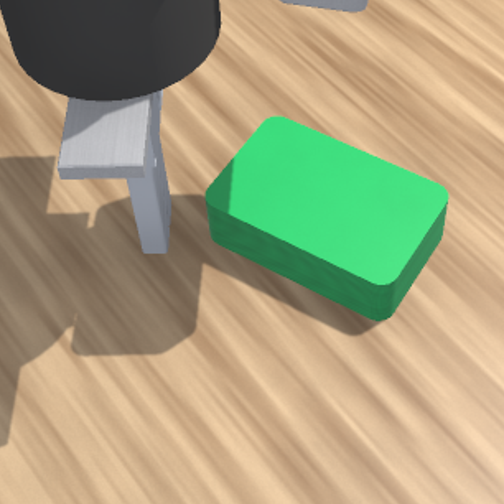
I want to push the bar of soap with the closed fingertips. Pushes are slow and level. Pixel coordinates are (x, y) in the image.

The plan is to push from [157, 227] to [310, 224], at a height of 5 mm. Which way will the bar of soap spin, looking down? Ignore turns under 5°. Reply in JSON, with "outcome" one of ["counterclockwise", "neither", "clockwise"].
{"outcome": "neither"}

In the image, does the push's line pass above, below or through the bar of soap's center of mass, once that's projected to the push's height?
Through it

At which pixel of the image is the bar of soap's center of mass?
[326, 214]

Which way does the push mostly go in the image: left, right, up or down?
right
